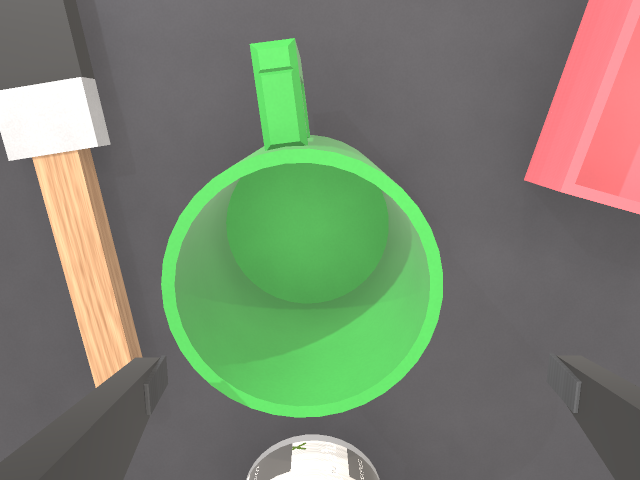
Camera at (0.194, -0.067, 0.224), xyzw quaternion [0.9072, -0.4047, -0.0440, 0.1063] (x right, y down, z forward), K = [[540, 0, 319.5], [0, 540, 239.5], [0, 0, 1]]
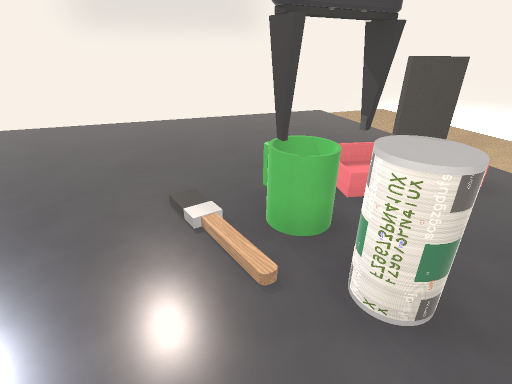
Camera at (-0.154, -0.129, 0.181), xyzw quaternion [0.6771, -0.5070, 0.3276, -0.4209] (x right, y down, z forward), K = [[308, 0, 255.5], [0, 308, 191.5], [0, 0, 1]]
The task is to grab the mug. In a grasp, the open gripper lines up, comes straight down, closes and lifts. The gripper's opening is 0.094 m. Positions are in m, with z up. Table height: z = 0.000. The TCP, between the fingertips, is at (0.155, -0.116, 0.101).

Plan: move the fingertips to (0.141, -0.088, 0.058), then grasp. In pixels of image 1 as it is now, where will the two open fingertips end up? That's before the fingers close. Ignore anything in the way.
(107, 283) and (400, 282)

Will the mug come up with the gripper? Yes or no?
No

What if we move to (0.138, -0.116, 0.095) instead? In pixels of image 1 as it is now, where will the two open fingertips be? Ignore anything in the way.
(132, 404) and (488, 402)

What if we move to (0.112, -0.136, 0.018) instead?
(195, 378) and (421, 377)

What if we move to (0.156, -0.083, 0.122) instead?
(10, 312) and (481, 310)
